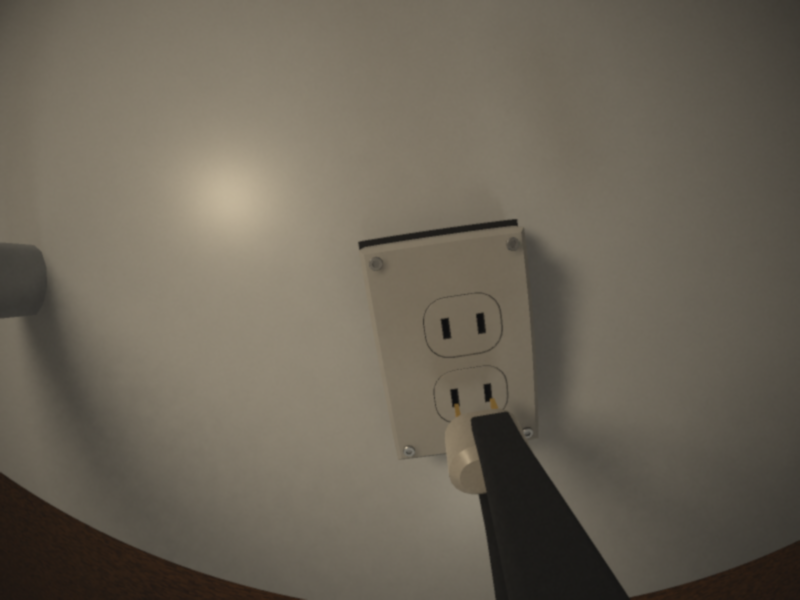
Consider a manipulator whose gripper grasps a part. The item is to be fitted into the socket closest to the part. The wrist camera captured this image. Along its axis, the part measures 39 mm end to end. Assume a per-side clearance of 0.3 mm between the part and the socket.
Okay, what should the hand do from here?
It's lined up and straight, so guide it straight in.
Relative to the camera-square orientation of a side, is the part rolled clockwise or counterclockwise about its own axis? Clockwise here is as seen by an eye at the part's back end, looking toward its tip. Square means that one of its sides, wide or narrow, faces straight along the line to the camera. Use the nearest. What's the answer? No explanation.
Clockwise
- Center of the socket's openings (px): (471, 395)
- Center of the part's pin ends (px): (474, 408)
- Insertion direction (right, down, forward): [0.02, -0.20, 0.98]
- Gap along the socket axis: 11 mm
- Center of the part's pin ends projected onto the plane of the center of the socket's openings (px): (470, 395)
